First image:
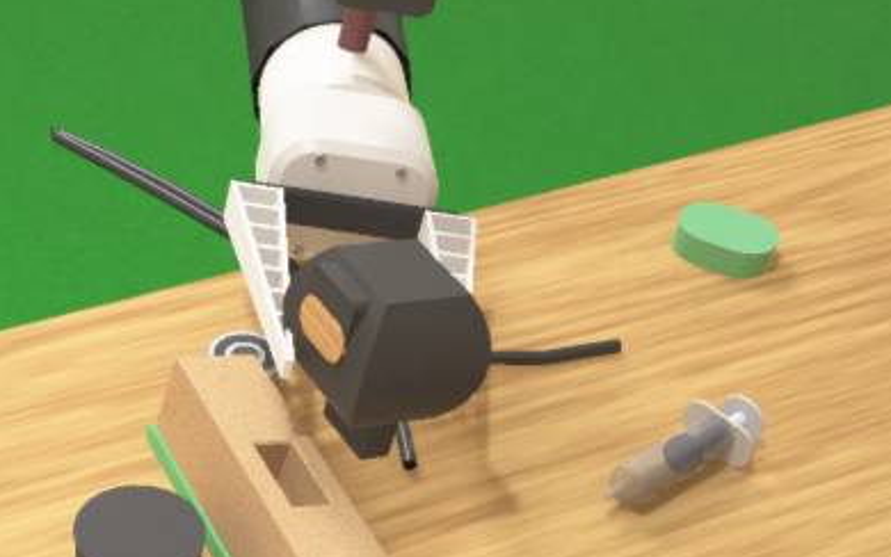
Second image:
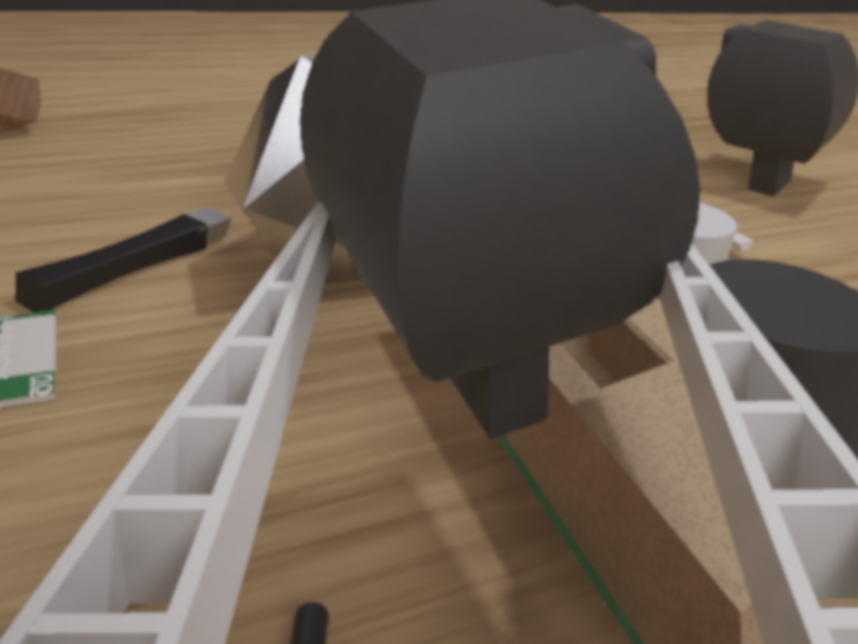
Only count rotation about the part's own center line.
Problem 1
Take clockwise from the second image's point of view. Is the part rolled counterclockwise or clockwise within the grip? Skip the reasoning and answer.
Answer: counterclockwise
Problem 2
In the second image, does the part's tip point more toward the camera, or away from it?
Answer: away
